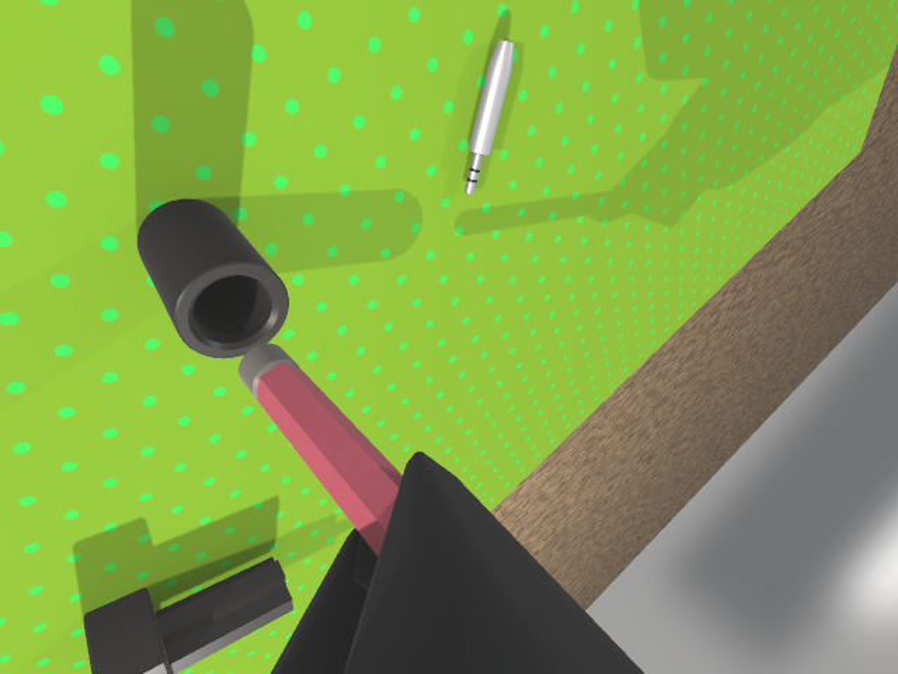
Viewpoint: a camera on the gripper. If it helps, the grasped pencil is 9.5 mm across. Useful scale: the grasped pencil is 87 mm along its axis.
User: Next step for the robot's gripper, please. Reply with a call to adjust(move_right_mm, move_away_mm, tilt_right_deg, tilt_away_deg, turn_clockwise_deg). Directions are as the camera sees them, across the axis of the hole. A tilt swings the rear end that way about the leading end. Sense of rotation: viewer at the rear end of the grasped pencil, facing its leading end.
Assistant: adjust(1.2, -0.9, -5, 4, 0)
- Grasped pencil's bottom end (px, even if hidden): (261, 363)
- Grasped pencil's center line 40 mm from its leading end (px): (371, 491)
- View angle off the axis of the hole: 34°
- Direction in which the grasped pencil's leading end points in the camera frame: [-0.63, -0.43, 0.64]
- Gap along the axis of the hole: 18 mm
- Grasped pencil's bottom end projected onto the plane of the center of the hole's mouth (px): (232, 318)
